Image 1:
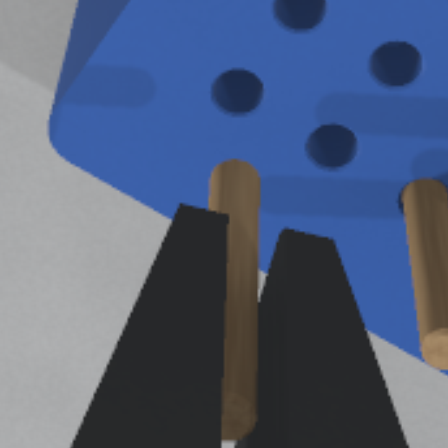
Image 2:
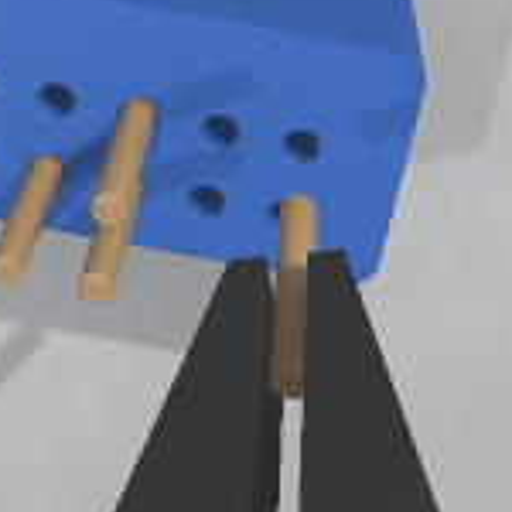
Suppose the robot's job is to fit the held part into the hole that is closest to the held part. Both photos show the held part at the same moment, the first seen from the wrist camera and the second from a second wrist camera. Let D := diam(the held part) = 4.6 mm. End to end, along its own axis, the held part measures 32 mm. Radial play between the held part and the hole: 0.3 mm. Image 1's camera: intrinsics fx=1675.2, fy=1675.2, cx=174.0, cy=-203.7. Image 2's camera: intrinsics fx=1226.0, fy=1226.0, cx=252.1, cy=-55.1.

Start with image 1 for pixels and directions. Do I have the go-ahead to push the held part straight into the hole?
Yes. It's lined up and straight, so guide it straight in.
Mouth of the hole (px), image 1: [238, 92]
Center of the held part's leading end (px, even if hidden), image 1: [235, 178]
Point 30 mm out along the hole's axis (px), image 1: [230, 276]
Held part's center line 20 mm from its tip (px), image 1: [229, 316]
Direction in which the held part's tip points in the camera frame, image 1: [0.06, -0.35, 0.94]
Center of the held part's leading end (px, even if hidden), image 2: [298, 208]
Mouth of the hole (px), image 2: [300, 147]
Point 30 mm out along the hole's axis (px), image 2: [296, 280]
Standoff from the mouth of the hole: 15.2 mm
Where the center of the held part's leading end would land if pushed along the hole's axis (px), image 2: [300, 147]
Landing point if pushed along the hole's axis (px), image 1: [239, 93]
